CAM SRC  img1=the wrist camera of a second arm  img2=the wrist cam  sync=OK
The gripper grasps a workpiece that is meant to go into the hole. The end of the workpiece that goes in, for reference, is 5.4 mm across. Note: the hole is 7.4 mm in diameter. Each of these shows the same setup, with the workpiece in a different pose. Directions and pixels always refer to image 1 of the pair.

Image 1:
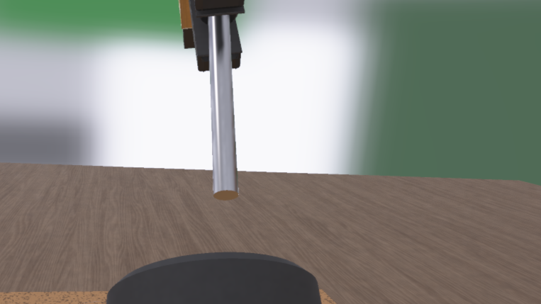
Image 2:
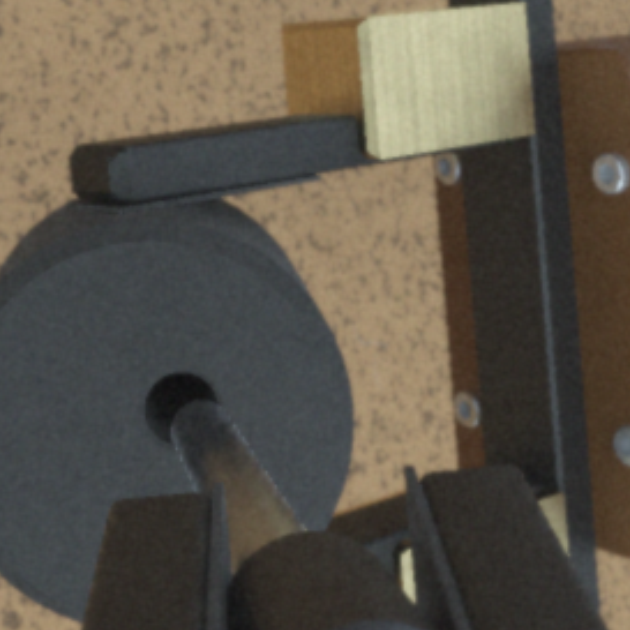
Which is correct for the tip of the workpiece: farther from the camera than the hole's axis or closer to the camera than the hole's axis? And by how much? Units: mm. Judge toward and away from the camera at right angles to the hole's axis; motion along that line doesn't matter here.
1 mm closer

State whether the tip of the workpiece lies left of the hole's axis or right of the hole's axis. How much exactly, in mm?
3 mm right

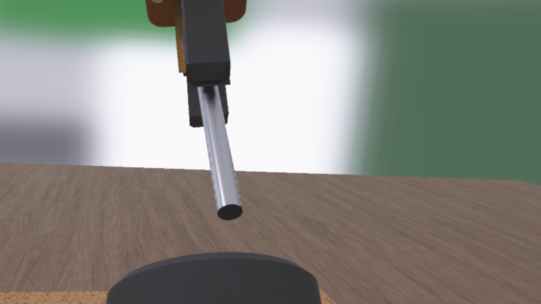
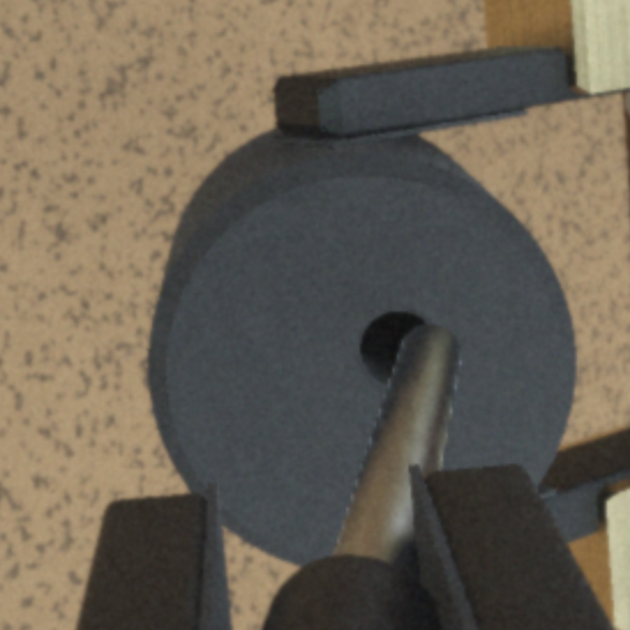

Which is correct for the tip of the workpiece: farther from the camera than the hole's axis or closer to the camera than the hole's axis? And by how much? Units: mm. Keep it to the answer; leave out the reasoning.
1 mm closer

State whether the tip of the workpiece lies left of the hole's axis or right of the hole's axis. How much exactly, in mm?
3 mm right

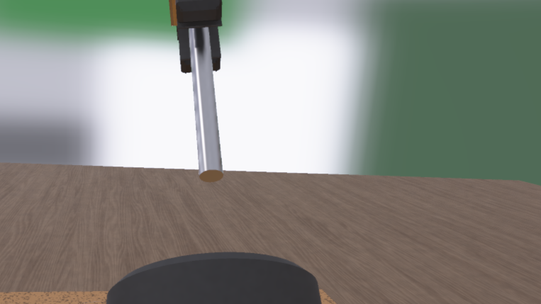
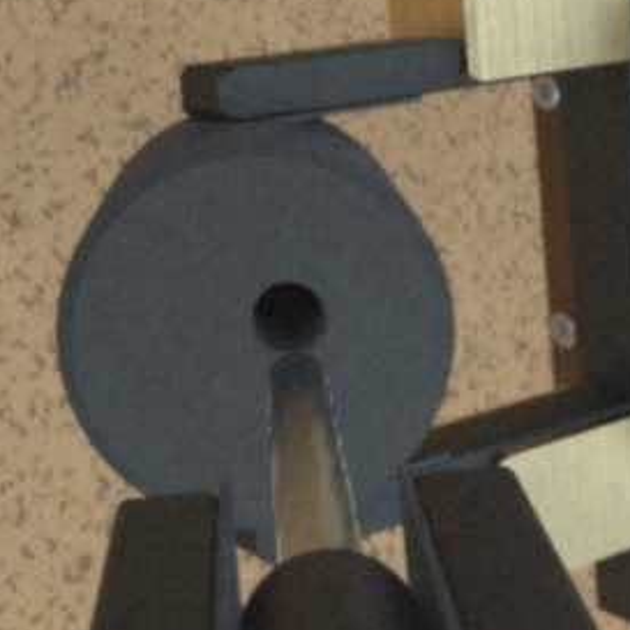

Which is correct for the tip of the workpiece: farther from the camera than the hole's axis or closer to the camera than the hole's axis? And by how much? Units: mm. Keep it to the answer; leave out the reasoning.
0 mm

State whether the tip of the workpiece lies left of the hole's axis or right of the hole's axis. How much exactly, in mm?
0 mm

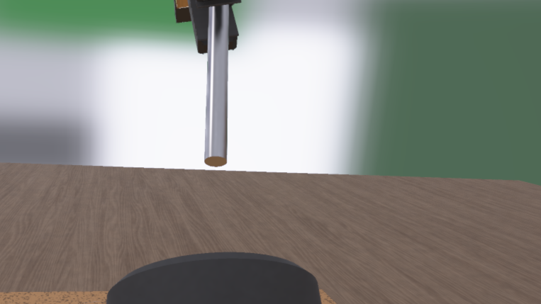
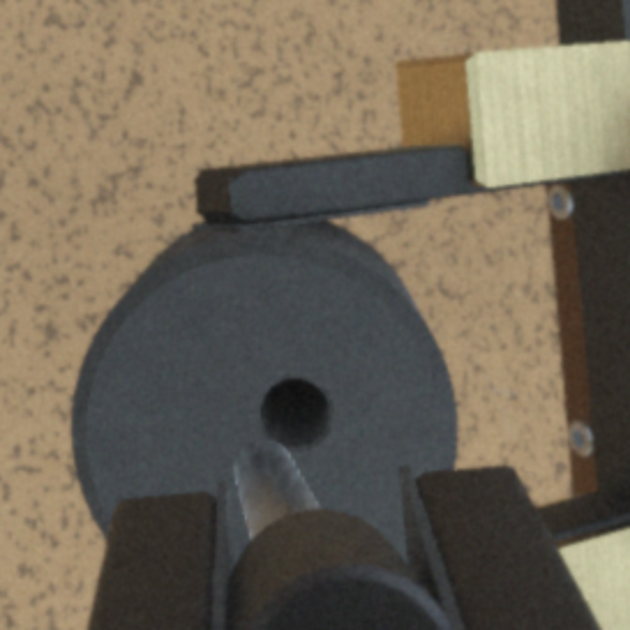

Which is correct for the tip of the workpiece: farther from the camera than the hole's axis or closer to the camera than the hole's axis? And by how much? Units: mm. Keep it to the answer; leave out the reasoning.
3 mm farther

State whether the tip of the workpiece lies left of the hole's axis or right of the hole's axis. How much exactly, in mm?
1 mm right
